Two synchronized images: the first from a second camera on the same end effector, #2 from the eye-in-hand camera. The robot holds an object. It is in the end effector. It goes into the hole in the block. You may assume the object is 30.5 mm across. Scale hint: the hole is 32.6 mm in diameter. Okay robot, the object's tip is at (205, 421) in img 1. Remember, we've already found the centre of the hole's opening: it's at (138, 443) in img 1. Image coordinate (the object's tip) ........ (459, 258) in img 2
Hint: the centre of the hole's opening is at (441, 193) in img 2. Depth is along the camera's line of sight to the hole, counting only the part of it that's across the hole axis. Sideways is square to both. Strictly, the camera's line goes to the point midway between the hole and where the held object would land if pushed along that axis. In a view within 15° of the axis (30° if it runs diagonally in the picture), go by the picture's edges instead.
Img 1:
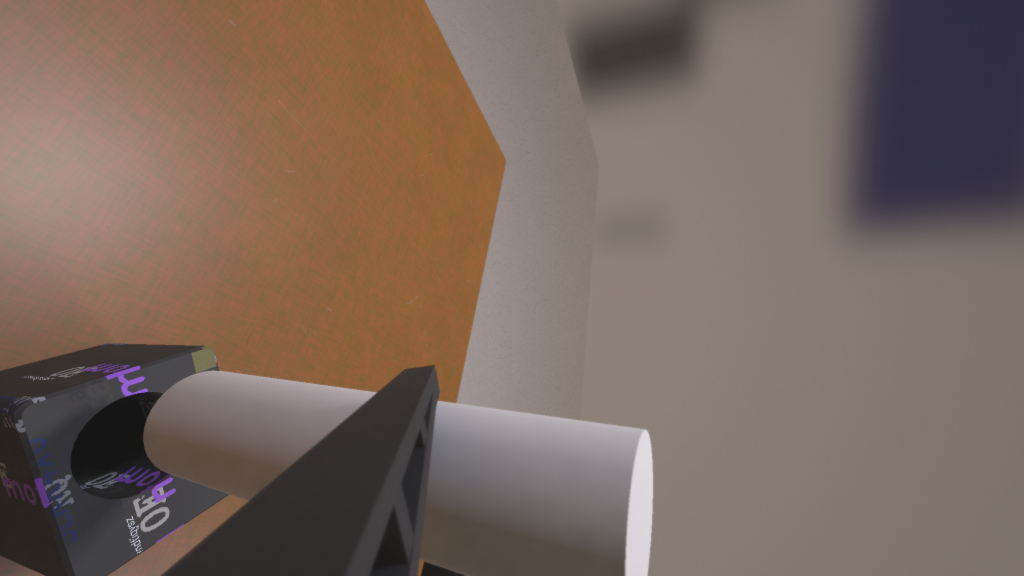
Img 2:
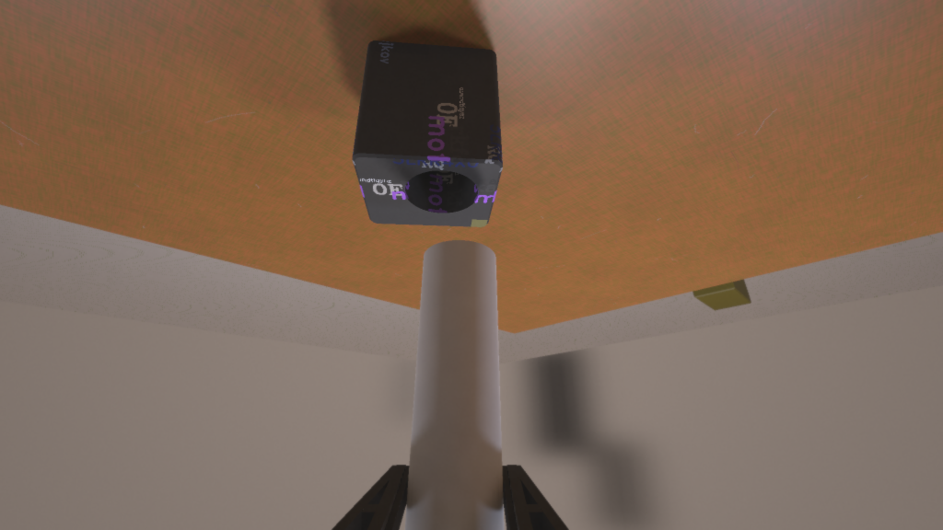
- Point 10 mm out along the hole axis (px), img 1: (157, 446)
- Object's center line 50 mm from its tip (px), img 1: (321, 448)
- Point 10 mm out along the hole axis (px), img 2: (441, 213)
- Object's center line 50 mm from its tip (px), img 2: (457, 379)
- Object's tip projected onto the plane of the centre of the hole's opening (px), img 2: (459, 199)
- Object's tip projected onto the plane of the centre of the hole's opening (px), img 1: (146, 414)
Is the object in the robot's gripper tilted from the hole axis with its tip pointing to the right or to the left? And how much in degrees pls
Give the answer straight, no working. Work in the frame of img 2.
Right, 1°
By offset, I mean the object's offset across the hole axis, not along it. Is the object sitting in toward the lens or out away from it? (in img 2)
out
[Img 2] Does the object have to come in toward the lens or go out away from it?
in
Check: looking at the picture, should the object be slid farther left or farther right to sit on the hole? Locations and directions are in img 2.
Farther left
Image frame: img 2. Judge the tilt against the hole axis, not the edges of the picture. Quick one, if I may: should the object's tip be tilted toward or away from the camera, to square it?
Toward
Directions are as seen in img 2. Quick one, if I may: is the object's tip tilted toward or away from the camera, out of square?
Away
